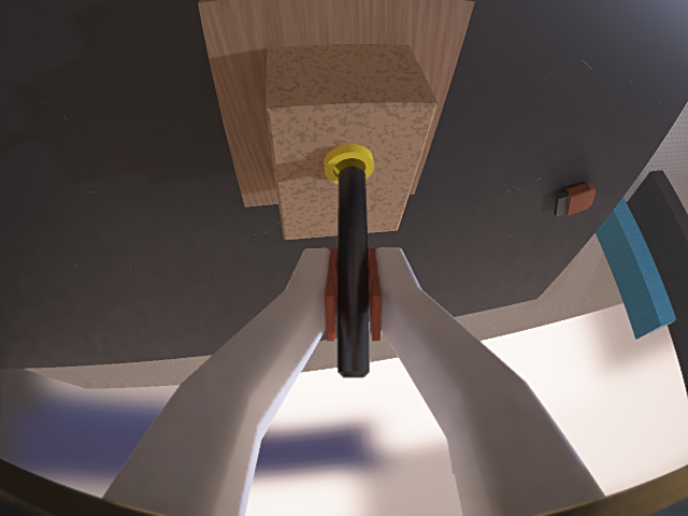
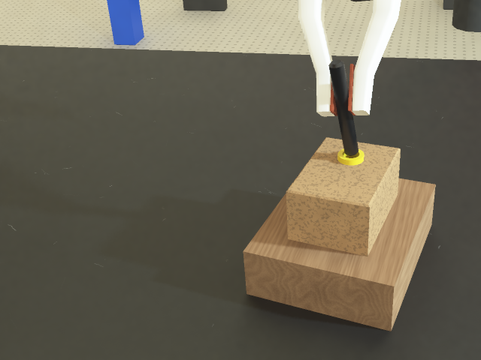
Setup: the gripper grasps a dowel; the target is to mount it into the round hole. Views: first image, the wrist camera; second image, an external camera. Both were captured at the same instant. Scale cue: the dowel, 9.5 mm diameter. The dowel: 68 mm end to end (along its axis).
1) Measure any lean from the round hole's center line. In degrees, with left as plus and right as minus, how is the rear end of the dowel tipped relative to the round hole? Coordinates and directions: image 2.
+9°
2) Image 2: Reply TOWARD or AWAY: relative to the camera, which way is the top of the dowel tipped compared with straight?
TOWARD
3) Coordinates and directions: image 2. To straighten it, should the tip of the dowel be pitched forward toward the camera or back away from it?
The tip should be pitched forward toward the camera.
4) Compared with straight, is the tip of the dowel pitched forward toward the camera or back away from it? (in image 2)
The tip is pitched back away from the camera.
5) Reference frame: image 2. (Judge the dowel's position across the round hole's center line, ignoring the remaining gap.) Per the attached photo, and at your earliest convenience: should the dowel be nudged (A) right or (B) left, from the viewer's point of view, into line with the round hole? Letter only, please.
B
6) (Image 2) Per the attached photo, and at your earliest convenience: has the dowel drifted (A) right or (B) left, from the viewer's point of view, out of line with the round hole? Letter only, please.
A
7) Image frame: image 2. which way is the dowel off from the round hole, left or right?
right
